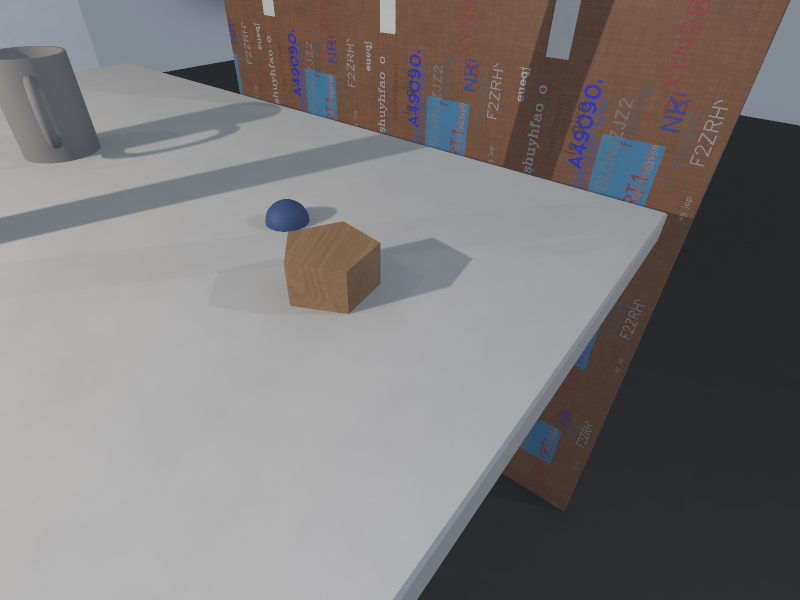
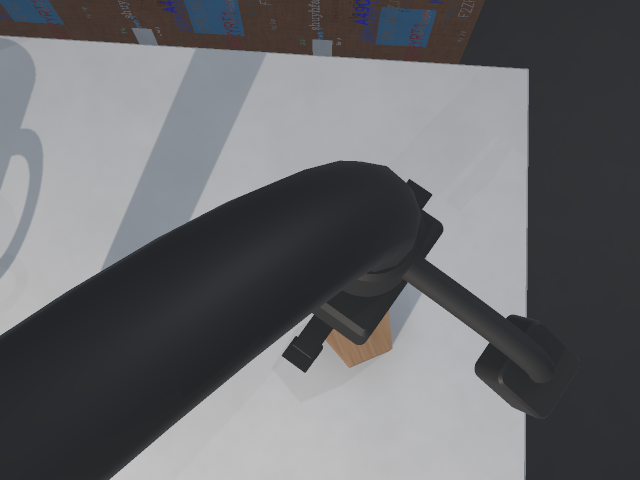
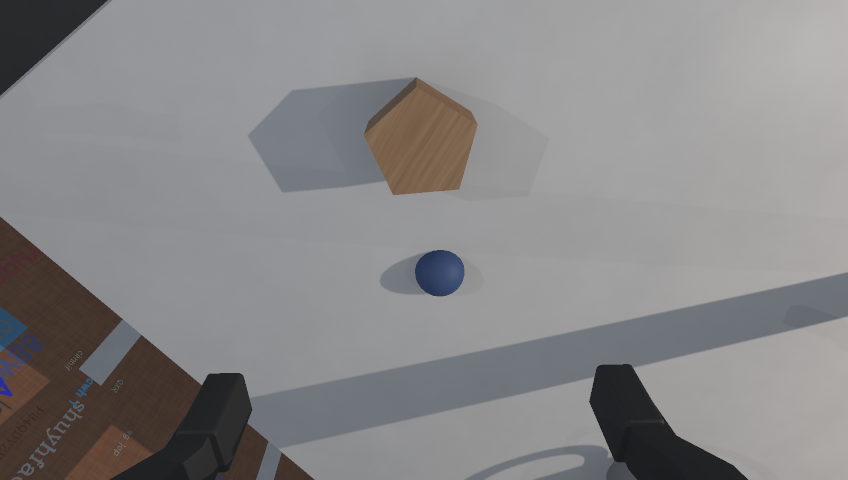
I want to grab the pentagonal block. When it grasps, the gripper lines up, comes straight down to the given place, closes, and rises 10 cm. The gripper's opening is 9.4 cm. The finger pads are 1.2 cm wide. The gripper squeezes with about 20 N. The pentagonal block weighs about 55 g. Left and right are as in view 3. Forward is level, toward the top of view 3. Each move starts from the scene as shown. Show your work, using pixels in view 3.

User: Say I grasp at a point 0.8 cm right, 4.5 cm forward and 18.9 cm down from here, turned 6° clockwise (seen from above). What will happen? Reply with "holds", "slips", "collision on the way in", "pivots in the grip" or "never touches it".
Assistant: Open fingertips: [349, 82] and [508, 97]
Their height above the table: 1.2 cm
Way in: clear.
The fingers overlap it by 2.1 cm from their tips.
They meet a corner or a slope.
That's too steep for friction to hold.
Answer: slips

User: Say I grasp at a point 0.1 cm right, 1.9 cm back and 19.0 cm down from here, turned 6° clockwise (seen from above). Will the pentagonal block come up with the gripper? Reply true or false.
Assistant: Open fingertips: [346, 184] and [489, 196]
Their height above the table: 1.1 cm
Way in: clear.
The fingers overlap it by 2.2 cm from their tips.
They only catch its edge, so the first finger pushes it aside.
Answer: false

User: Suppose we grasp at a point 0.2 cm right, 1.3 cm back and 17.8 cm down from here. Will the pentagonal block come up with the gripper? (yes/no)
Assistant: Open fingertips: [344, 189] and [495, 187]
Their height above the table: 2.3 cm
Way in: clear.
The fingers overlap it by 1.0 cm from their tips.
Width at the pads: 4.2 cm
Once gripped, the pads press on it about 20° from head-on.
Weight: about 55 g
Center of mass: [421, 139], 2.7 cm horizontally from the middle of where it's gripped
The pads can hold that.
Answer: yes

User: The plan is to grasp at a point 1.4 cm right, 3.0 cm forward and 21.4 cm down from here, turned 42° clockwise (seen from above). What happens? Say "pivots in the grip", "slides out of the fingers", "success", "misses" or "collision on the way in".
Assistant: Open fingertips: [381, 56] and [489, 152]
Their height above the table: -1.3 cm
Way in: a finger hits the table at [376, 38].
Answer: collision on the way in

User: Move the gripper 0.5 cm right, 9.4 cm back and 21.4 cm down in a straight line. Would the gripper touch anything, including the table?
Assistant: Path of the gripper's tip: [421, 388] to [423, 268]
Height above the table: 20.1 cm to -1.4 cm
After 22.1 cm, a finger hits the table at [497, 278].
Answer: Yes.

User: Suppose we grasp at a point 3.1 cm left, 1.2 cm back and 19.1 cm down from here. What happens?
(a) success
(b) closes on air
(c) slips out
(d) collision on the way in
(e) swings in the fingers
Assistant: Open fingertips: [296, 181] and [441, 179]
Their height above the table: 1.0 cm
Way in: a finger hits the pentagonal block at [458, 182].
Answer: d

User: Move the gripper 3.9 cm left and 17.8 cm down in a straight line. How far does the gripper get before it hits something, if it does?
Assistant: Path of the gripper's tip: [421, 388] to [353, 169]
Height above the table: 20.1 cm to 2.3 cm
After 17.2 cm, a finger hits the pentagonal block at [449, 163].
Answer: About 17.2 cm

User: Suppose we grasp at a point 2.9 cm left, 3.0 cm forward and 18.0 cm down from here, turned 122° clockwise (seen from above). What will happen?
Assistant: Open fingertips: [331, 183] and [409, 45]
Their height above the table: 2.1 cm
Way in: clear.
The fingers overlap it by 1.2 cm from their tips.
They only catch its edge, so the first finger pushes it aside.
Answer: A finger catches its edge, and pushes it aside.
